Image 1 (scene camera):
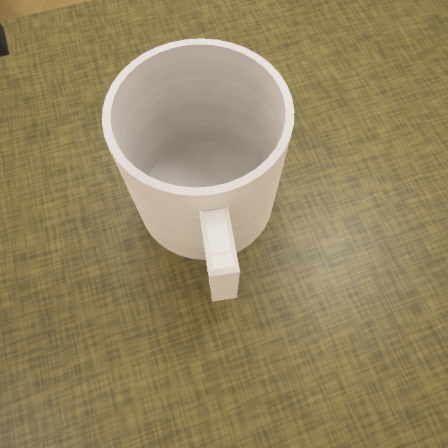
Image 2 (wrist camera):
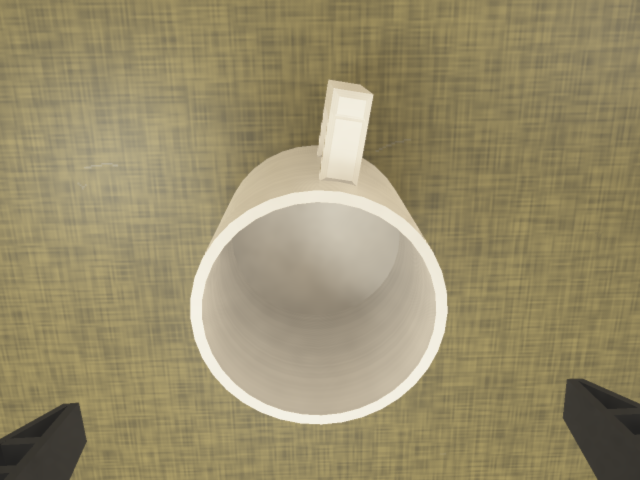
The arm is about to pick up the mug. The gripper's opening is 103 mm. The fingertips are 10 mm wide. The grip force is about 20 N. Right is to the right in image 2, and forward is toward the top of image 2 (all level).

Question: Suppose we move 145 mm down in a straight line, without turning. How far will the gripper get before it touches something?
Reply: About 118 mm
